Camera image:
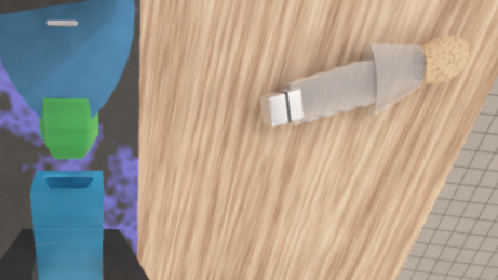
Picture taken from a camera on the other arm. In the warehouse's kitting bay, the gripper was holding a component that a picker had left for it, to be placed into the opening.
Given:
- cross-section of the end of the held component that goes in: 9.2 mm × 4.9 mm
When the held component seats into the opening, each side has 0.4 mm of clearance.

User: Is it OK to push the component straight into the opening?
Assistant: Not yet. Shift the component 11.8 mm away from the camera. Then guide it straight in.
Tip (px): [68, 154]
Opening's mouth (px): [68, 181]
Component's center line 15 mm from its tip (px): [65, 50]
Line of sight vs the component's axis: 68°
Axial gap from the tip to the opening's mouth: 10.4 mm
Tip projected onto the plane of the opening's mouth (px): [70, 211]
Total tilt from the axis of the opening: 0°
